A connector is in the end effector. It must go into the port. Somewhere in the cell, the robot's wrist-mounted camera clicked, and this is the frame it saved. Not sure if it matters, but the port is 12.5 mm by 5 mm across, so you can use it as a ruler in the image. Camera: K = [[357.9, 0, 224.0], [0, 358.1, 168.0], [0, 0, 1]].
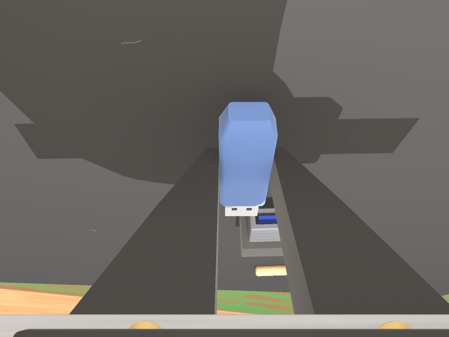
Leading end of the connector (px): (240, 211)
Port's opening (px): (270, 218)
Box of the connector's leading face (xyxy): [224, 205, 257, 216]
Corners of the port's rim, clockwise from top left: (254, 212), (285, 212), (287, 223), (255, 224)
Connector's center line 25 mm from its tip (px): (243, 173)
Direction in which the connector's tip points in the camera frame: [0.00, 0.57, 0.82]
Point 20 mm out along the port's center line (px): (277, 195)
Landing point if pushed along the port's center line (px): (240, 221)
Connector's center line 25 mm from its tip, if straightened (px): (243, 178)
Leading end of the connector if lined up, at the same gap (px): (273, 207)

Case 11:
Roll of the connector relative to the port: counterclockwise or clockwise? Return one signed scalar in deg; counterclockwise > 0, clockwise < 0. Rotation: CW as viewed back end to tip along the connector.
-2

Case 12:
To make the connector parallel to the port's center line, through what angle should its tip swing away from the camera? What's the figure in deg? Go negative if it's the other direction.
4

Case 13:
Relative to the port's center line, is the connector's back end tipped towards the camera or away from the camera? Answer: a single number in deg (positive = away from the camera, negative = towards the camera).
4

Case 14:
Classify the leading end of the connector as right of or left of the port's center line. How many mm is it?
12 mm left

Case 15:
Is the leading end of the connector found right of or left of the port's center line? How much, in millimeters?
12 mm left

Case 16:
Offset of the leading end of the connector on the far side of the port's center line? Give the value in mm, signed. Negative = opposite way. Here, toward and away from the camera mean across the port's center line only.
-4

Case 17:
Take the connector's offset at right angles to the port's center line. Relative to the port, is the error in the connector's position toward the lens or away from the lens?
Toward the lens

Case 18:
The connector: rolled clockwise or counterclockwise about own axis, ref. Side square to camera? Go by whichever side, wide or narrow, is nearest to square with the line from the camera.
Counterclockwise
